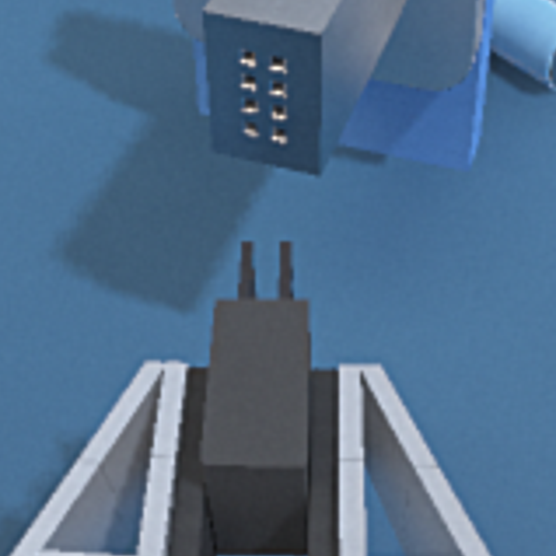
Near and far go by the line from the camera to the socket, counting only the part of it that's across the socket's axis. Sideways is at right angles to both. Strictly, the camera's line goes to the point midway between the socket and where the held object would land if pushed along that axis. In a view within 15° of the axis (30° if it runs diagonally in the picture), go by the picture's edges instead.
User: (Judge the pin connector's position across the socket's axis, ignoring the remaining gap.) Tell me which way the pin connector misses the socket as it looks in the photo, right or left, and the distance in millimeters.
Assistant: Right, 10 millimeters
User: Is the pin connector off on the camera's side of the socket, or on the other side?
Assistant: the camera's side
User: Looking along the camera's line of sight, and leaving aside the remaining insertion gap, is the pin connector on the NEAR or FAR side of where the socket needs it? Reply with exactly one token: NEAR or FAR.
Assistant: NEAR
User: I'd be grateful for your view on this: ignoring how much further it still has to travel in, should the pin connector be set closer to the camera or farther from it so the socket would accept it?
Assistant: farther
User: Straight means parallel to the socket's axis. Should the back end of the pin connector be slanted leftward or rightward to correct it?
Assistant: It should be slanted leftward.
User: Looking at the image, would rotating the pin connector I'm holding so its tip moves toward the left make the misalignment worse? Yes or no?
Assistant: Yes
